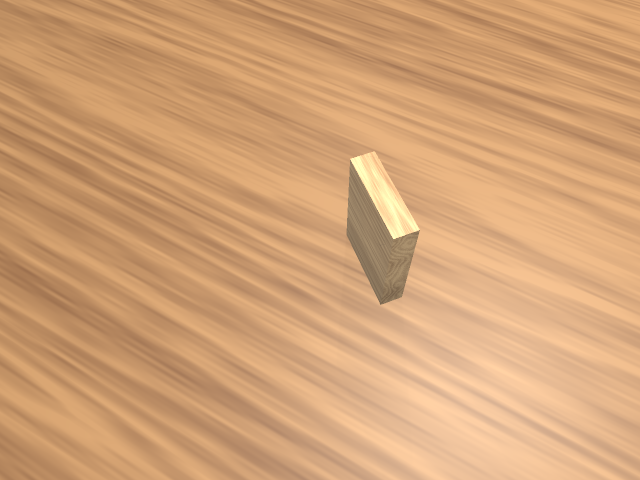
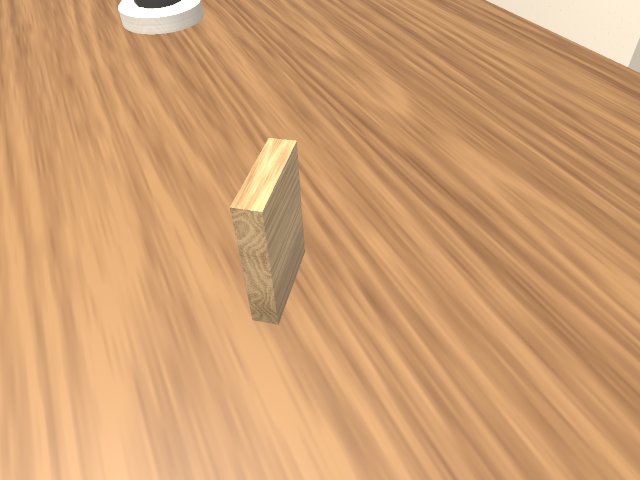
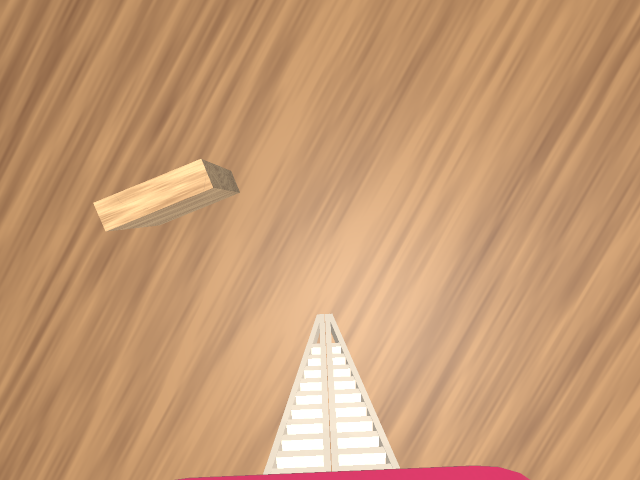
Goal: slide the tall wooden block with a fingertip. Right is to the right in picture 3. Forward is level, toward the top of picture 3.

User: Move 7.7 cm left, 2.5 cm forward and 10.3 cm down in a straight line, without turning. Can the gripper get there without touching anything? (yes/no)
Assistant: yes
